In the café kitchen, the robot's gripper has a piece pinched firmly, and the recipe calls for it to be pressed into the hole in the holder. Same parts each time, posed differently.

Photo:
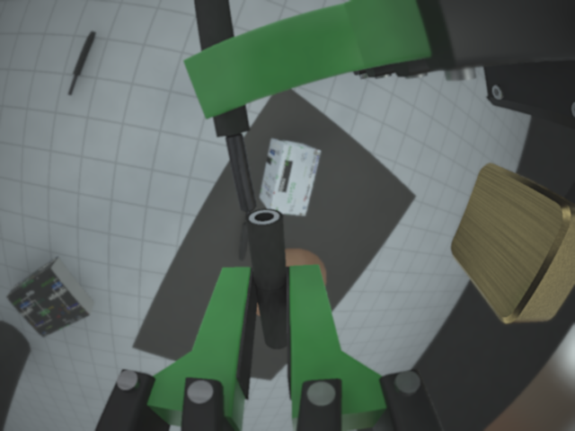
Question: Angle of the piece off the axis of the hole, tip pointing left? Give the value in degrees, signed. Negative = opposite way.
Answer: -5
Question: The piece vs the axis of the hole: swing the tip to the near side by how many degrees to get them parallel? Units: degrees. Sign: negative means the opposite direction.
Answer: -4
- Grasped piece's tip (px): (249, 209)
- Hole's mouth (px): (264, 217)
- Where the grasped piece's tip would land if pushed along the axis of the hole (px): (250, 217)

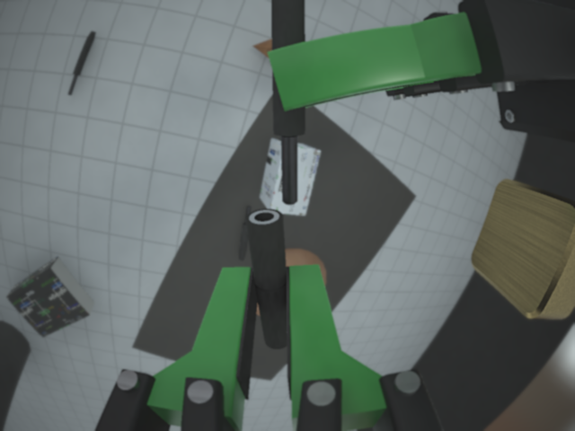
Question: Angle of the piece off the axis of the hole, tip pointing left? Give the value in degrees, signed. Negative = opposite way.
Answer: 2
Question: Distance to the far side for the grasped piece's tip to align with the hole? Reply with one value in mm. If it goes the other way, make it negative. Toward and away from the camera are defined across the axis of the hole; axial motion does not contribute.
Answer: -6.5
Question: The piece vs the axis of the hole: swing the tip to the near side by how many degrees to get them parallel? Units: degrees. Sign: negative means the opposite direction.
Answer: 0
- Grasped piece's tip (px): (289, 202)
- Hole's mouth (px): (264, 217)
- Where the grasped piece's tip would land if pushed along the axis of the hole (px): (289, 203)

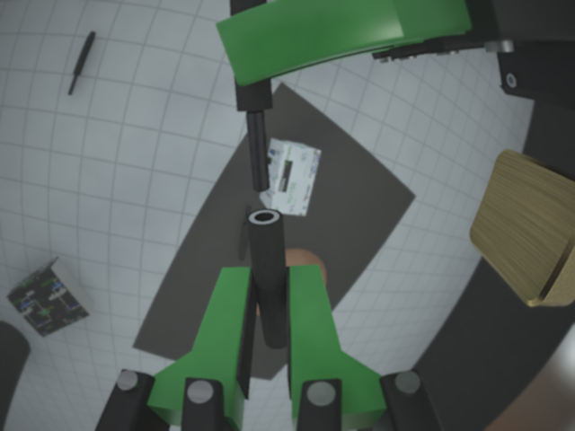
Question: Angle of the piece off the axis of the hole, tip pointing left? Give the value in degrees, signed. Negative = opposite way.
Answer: 0
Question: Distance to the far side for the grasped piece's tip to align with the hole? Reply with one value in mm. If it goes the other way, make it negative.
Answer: 0.0
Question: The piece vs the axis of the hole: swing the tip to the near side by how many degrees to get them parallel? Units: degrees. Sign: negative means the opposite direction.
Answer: 0
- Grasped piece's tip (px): (261, 189)
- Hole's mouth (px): (264, 217)
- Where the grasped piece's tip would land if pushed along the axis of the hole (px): (264, 217)

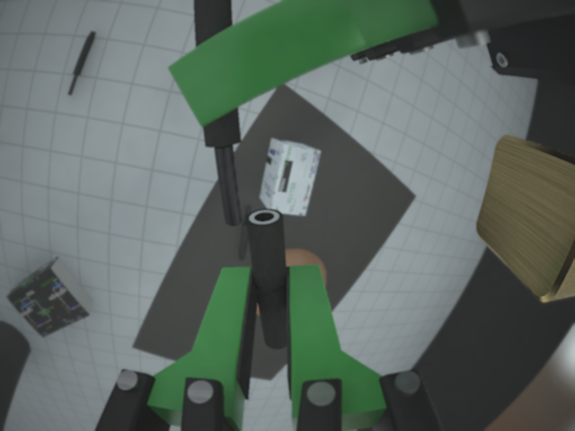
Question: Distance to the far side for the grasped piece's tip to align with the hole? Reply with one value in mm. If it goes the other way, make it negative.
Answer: 2.9
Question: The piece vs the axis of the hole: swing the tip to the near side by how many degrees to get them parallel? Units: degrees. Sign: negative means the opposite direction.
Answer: -2
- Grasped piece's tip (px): (233, 223)
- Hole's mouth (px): (264, 217)
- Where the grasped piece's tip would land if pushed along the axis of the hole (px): (234, 226)

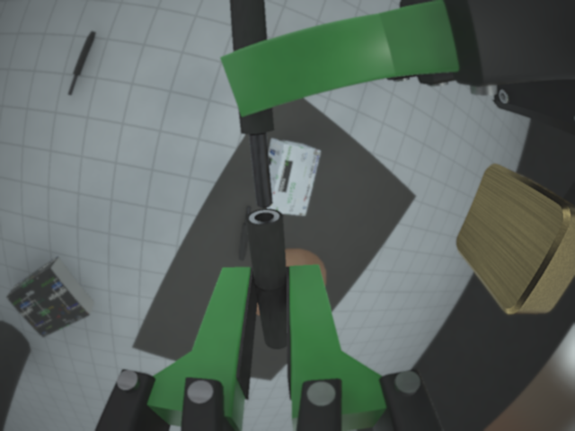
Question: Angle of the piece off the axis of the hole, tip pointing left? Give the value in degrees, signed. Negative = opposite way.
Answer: -1
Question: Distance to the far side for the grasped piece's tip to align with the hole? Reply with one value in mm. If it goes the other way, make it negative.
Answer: -2.4
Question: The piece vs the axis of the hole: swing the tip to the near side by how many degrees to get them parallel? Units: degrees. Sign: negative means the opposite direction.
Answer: -2
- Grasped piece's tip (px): (264, 205)
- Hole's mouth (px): (264, 217)
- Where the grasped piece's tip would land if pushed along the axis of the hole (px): (265, 212)

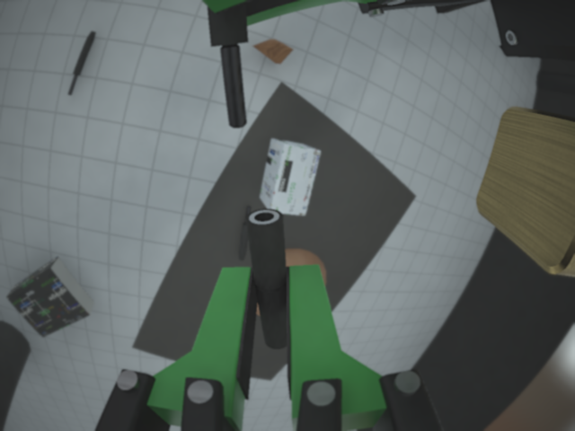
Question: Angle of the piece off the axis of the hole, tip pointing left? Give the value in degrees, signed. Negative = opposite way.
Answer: -1
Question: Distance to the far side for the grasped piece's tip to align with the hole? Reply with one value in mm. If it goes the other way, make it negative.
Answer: -2.7
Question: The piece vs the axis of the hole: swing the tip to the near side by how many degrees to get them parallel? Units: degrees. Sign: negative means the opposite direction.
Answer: 11
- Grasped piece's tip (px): (238, 126)
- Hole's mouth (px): (264, 217)
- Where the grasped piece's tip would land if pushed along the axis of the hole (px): (247, 213)

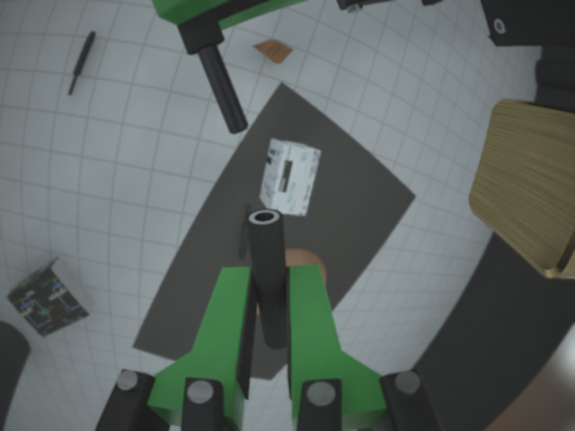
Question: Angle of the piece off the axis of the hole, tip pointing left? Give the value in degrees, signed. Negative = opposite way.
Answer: -16
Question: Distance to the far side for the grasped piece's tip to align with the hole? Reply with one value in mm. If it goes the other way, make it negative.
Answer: 5.0
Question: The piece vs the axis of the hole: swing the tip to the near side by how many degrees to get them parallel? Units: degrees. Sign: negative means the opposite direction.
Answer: -3
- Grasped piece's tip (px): (240, 131)
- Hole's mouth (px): (264, 217)
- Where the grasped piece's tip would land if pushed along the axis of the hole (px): (251, 228)

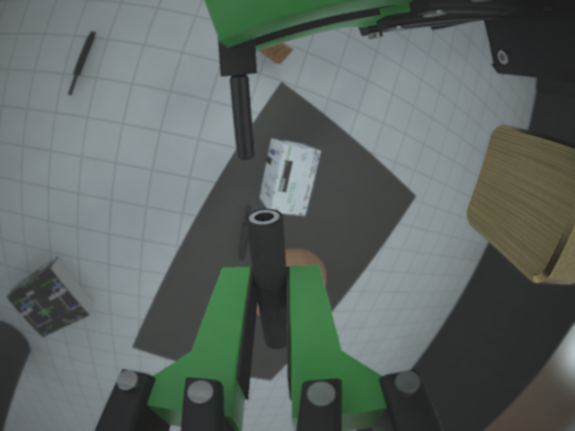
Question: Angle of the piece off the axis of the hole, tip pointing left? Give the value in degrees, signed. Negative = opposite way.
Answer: 0
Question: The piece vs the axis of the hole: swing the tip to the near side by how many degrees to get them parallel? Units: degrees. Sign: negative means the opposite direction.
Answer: 1
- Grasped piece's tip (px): (246, 158)
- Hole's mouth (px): (264, 217)
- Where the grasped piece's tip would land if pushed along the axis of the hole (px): (252, 217)
